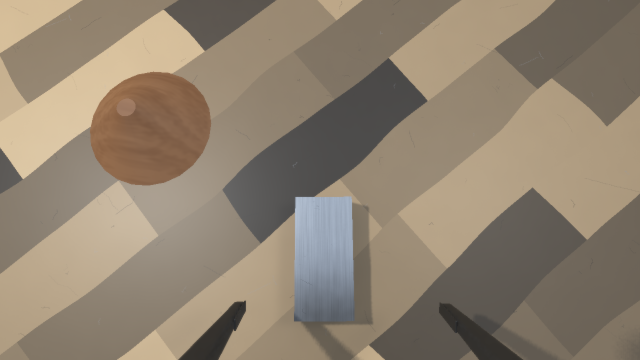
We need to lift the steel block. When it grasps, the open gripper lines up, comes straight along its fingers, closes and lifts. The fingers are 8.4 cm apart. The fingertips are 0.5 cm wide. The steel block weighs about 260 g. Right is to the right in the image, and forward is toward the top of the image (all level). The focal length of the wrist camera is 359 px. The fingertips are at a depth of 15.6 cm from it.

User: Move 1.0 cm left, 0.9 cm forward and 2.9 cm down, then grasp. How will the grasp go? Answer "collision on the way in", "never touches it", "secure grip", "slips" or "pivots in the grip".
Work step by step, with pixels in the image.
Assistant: Open fingertips: (238, 281) and (401, 282)
Their height above the table: 1.6 cm
Way in: clear.
The fingers overlap it by 0.2 cm from their tips.
Width at the pads: 3.0 cm
Once gripped, the pads press on it head-on.
Weight: about 260 g
Center of mass: (323, 256)
The pads can hold that.
Answer: secure grip
